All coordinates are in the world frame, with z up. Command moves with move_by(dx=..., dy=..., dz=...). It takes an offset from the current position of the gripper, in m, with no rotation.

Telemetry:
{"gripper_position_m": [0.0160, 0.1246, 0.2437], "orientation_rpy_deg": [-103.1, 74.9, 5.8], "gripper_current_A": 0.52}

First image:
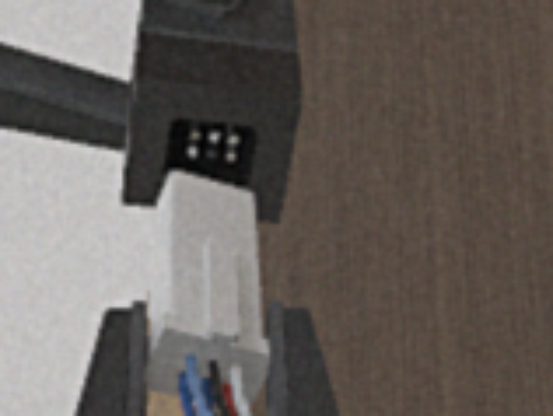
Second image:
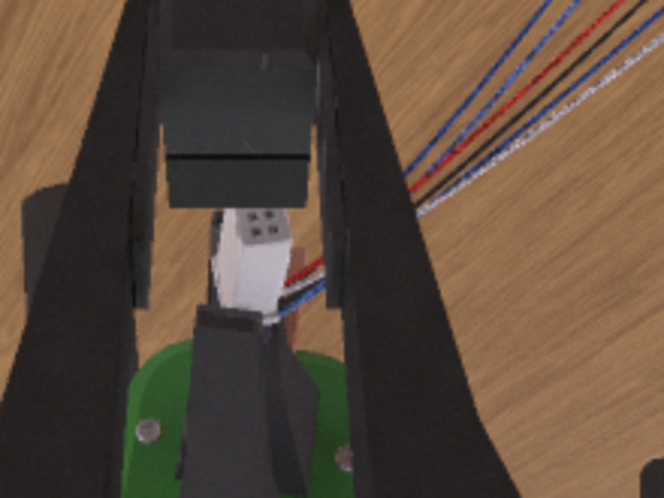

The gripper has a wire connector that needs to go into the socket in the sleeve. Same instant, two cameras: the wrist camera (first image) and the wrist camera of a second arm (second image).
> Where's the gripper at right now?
[0.0160, 0.1246, 0.2437]
